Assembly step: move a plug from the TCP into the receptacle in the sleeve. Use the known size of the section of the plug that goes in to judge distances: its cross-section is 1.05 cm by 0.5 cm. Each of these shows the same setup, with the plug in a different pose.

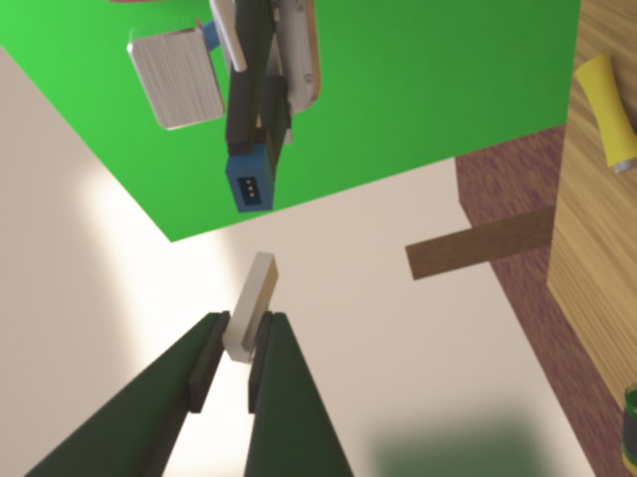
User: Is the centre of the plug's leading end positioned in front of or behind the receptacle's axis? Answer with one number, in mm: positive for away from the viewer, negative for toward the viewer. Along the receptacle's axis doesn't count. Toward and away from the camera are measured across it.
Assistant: +11.5
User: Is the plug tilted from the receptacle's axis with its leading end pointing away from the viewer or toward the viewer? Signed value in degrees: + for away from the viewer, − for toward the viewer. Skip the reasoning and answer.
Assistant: -7
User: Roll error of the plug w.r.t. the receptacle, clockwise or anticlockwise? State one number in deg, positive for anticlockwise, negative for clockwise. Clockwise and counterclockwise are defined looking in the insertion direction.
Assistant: -2

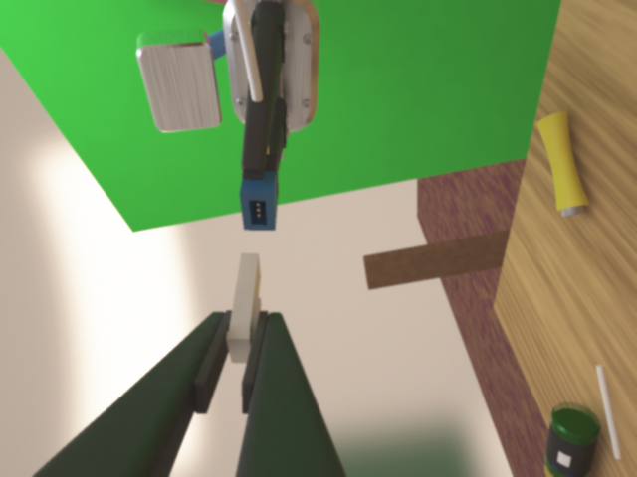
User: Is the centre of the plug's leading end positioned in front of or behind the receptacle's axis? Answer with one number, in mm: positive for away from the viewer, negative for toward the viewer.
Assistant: 0.0
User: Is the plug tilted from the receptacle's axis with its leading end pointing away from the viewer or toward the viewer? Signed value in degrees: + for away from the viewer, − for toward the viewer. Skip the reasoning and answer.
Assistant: 0
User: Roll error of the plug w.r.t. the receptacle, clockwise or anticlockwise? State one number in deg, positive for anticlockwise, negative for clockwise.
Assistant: 0
